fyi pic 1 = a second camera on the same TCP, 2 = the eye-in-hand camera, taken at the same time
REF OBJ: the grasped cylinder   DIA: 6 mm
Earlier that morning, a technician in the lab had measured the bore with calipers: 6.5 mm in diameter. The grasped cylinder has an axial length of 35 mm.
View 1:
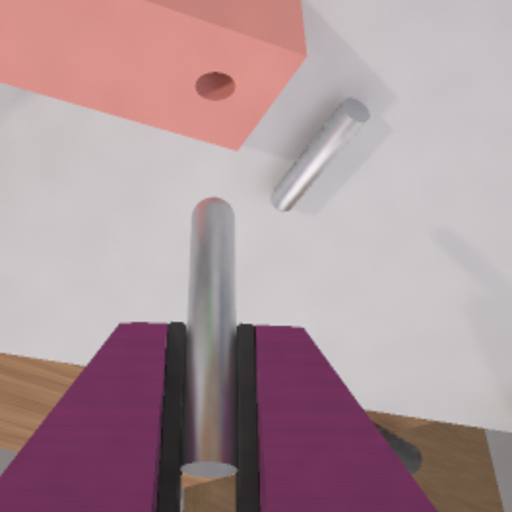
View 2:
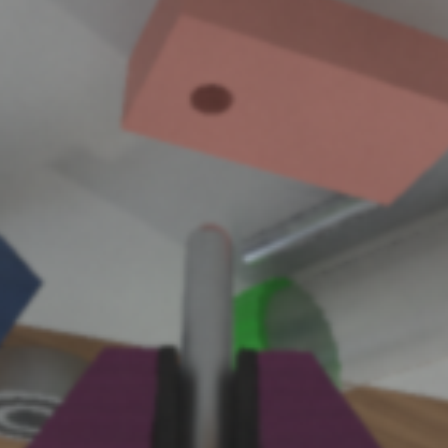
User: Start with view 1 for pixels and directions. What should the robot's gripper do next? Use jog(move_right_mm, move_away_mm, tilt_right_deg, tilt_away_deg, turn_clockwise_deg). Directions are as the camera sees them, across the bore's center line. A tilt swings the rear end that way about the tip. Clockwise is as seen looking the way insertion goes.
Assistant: jog(0.0, 0.0, 0, 0, 0)
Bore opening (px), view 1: [215, 86]
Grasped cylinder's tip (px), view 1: [213, 201]
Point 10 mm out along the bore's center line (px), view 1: [214, 133]
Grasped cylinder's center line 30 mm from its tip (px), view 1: [209, 425]
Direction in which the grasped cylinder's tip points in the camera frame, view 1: [0.02, -0.76, 0.65]
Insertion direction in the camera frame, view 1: [0.02, -0.76, 0.65]
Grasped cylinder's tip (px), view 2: [209, 228]
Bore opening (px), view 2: [211, 99]
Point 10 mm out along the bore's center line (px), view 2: [210, 152]
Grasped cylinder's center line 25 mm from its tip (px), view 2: [206, 426]
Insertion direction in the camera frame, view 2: [0.02, -0.76, 0.65]
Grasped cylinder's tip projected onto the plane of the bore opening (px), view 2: [211, 99]
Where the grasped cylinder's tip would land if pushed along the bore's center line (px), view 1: [215, 86]
